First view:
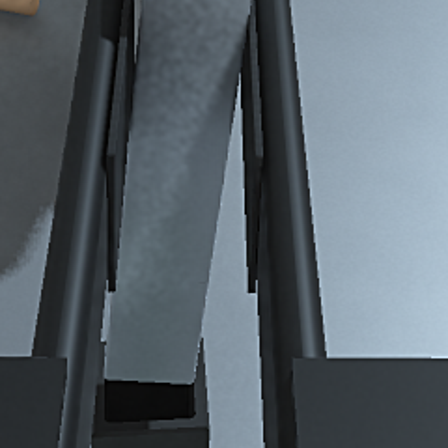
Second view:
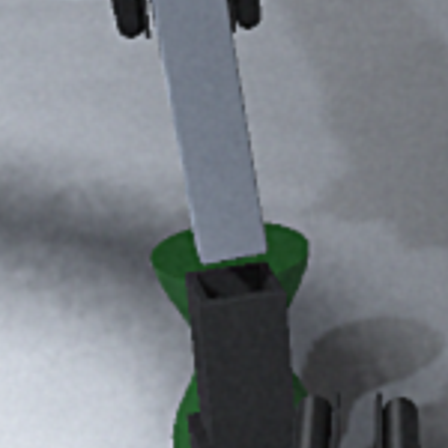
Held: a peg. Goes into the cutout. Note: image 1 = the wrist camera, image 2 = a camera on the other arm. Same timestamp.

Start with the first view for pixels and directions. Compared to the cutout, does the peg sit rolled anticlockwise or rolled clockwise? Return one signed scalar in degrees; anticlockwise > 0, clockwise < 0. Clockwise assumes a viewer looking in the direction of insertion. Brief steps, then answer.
Across its tip, its midline runs from [105, 345] to [194, 350]
Matched to the cutout, that would run from [105, 347] to [194, 348]
So it's rolled about 4° clockwise
Answer: -4
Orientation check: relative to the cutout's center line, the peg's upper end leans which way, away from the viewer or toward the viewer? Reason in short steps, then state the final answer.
If it were straight, the peg would be seen about 40° from end-on
It's seen about 42° from end-on
Its upper end leans 42 - 40 = 2° away from the viewer, so its tip points toward the viewer
Answer: Away
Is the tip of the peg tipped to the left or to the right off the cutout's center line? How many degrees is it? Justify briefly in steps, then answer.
Tip at [150, 348]
30 mm back along its center line: [175, 150]
If it were straight, that would be at [153, 156]
The difference has a component of 21.7 px to the right
At about 9.36 px/mm, that's 21.7 / 9.36 = 2.3 mm
Its upper end leans asin(2.3 / 30) = 4° that way, so its tip points to the left
Answer: Left, 4°
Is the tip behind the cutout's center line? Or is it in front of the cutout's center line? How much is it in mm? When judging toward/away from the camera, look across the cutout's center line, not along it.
0.0 mm
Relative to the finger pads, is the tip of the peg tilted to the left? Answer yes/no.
Yes
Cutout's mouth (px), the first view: [149, 382]
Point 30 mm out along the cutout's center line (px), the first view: [152, 198]
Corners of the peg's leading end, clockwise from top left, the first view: [108, 311], [194, 316], [193, 386], [102, 381]
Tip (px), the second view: [230, 246]
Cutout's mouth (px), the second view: [234, 281]
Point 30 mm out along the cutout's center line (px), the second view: [217, 100]
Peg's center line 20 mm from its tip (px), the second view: [210, 128]
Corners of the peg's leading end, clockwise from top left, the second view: [194, 239], [258, 227], [268, 253], [202, 266]
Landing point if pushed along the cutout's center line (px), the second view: [234, 281]
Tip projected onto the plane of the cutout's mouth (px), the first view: [149, 382]
